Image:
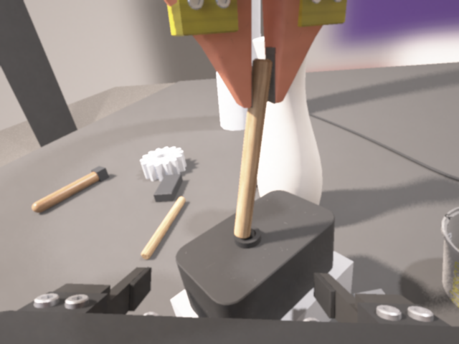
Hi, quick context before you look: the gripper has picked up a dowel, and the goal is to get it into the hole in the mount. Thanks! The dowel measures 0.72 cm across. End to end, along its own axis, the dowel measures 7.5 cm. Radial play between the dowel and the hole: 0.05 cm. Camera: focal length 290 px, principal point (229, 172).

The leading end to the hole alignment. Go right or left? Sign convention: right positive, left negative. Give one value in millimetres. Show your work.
Leading end at (242, 235), hole at (247, 233)
Gap along the axis ≈ 0.8 mm
Pushed straight in, it lands at (242, 236)
Its miss has a component of 5.1 px left
Scale that way ≈ 2.19 px/mm
Offset = 5.1 / 2.19 = 2.3 mm
Answer: 2.3
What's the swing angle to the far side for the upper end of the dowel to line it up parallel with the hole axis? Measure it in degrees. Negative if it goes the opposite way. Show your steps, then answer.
If it were straight, the dowel would be seen about 49° from end-on
It's seen about 56° from end-on
Its upper end leans 56 - 49 = 7° to the far side, so its leading end points to the near side
Answer: -7
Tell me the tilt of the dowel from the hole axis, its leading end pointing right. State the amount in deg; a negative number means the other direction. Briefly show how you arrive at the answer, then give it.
Leading end at (242, 235)
50 mm back along its center line: (254, 126)
If it were straight, that would be at (225, 131)
The difference has a component of 30.3 px right
At about 2.64 px/mm, that's 30.3 / 2.64 = 11.5 mm
Its upper end leans asin(11.5 / 50) = 13° that way, so its leading end points left
Answer: -13
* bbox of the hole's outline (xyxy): [238, 227, 255, 240]
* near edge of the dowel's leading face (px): (242, 238)
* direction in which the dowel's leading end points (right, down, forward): [-0.08, 0.92, 0.38]
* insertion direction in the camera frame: [0.14, 0.87, 0.47]
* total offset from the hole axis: 2.6 mm
